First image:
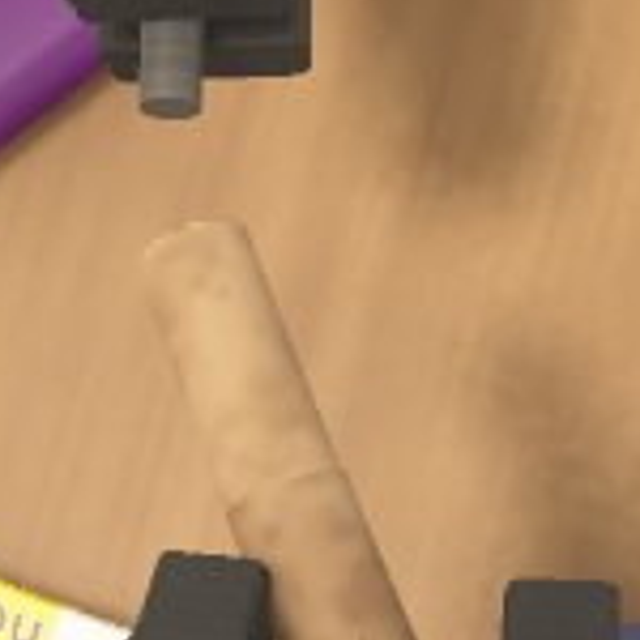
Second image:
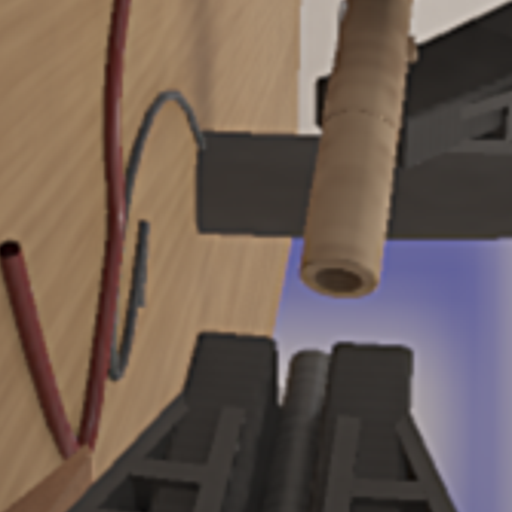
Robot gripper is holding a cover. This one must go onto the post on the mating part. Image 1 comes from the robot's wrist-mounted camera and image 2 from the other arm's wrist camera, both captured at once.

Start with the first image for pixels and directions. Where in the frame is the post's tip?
(170,109)
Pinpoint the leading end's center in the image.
(191,246)
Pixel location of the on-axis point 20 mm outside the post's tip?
(166,338)
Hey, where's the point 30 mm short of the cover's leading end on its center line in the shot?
(324,588)
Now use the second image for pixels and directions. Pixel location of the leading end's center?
(338,280)
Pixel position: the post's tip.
(313,366)
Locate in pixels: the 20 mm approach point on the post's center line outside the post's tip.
(330,256)
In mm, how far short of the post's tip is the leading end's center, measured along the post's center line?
12.7 mm
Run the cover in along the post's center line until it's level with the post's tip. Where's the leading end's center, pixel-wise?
(327,352)
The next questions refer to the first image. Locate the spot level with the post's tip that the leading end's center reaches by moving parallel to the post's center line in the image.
(193,101)
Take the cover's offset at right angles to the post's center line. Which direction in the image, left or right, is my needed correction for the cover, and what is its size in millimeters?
Left, 1.9 mm
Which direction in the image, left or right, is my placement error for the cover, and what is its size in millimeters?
Right, 1.9 mm
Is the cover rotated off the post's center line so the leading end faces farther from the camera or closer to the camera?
Farther
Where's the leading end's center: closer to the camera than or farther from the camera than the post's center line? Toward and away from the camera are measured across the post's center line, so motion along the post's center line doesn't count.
Closer
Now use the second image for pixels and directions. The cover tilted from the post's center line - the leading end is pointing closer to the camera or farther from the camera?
Farther
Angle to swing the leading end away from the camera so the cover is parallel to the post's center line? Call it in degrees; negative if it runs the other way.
-20
